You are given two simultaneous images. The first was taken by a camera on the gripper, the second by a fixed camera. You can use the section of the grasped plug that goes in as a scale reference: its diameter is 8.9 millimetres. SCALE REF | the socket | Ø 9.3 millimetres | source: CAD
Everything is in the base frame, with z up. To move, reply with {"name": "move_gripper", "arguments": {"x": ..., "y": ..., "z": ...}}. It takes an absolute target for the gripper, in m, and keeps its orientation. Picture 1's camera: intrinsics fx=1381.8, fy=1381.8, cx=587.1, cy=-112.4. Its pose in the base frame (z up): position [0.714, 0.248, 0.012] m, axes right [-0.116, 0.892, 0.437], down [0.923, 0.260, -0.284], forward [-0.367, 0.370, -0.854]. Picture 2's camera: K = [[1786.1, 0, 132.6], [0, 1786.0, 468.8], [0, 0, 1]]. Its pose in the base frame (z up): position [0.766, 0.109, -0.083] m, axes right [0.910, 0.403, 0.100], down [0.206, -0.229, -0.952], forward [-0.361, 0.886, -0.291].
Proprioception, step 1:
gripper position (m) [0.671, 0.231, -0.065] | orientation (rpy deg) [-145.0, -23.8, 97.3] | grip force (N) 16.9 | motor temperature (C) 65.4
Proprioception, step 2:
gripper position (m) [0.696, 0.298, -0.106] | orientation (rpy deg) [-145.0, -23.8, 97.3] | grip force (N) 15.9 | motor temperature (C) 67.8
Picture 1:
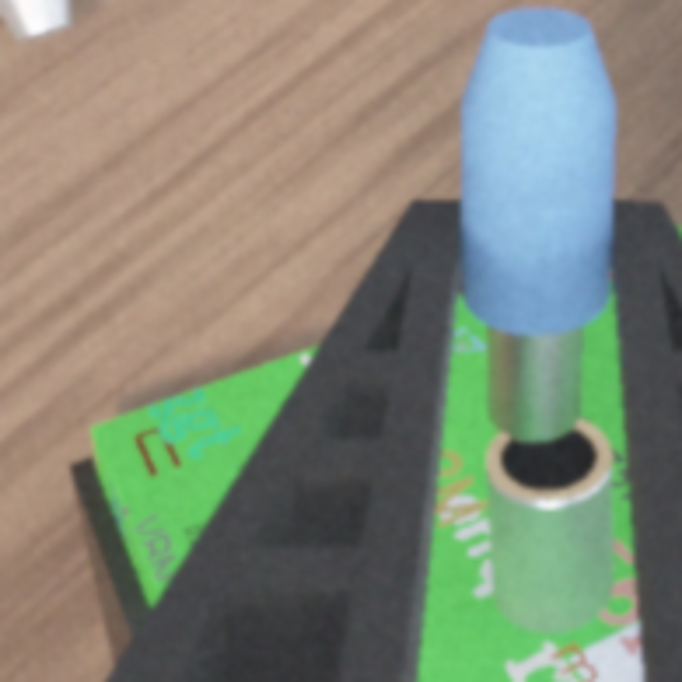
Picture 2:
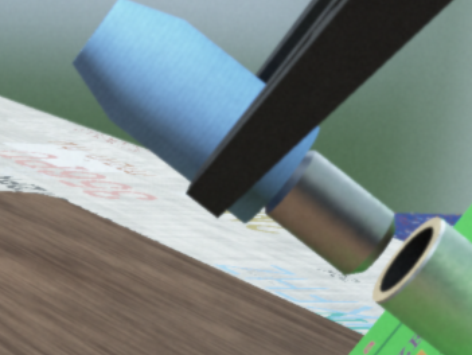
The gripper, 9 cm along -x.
{"name": "move_gripper", "arguments": {"x": 0.606, "y": 0.298, "z": -0.106}}
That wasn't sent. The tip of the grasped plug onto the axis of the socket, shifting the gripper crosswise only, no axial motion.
{"name": "move_gripper", "arguments": {"x": 0.696, "y": 0.299, "z": -0.105}}
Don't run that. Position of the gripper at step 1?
[0.671, 0.231, -0.065]
